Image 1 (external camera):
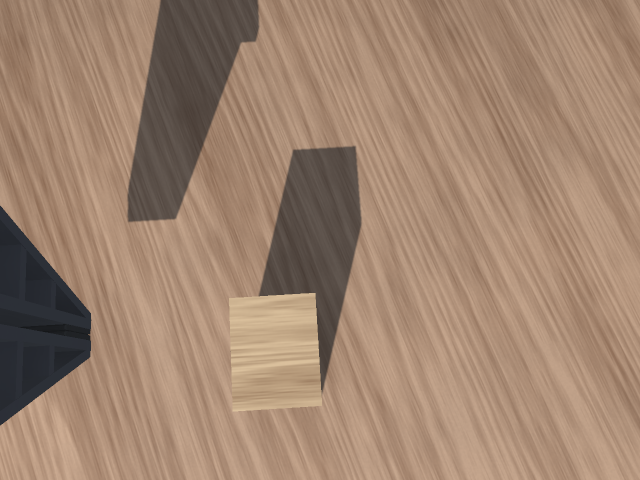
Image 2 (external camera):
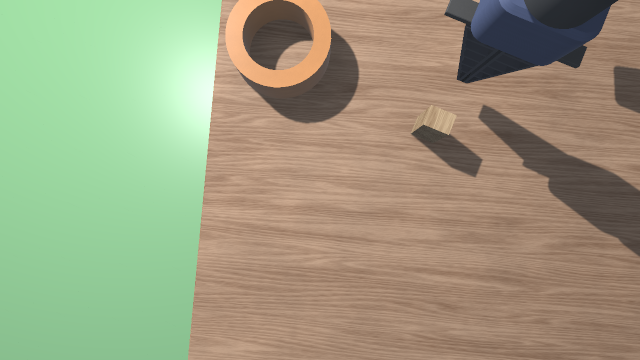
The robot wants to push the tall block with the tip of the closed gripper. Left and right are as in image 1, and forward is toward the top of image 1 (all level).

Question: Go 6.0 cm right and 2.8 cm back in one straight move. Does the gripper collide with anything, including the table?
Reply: Yes.
